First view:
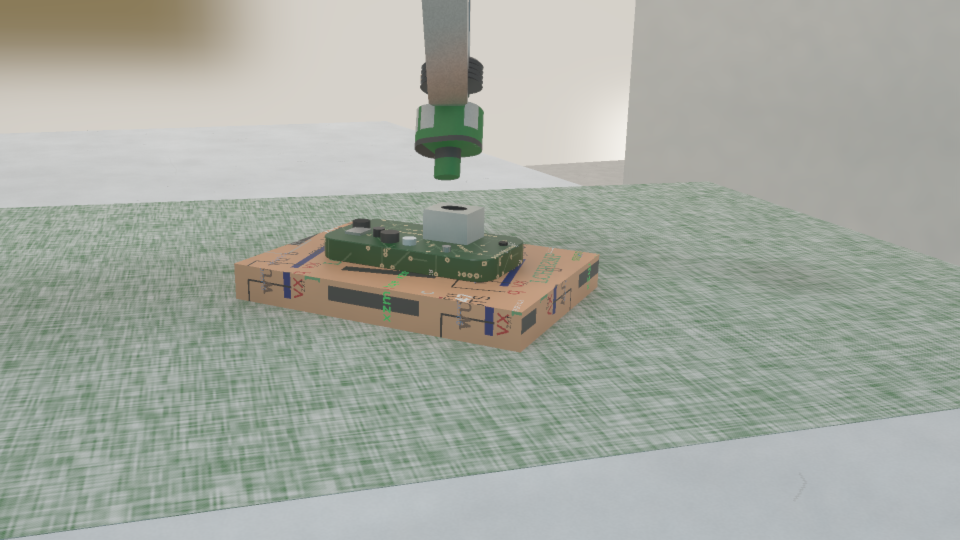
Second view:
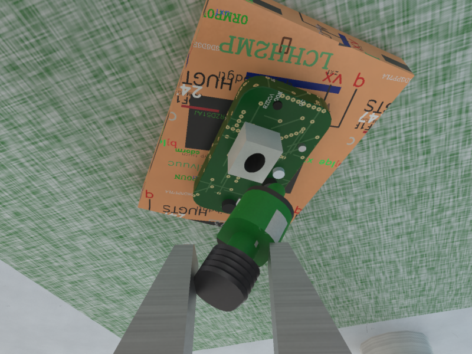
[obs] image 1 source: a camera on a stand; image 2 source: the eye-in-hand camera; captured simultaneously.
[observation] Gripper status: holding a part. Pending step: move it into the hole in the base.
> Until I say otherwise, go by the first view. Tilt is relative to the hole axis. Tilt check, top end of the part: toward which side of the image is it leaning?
Right
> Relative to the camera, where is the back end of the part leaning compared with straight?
Away from the camera
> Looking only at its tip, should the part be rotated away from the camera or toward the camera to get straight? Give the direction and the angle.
Away from the camera, 28°
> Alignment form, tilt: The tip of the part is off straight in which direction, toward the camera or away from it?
The tip is off straight by 28° toward the camera.
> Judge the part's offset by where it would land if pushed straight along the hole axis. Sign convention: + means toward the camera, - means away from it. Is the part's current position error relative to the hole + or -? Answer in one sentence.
The error is +.
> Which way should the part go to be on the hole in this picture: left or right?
right
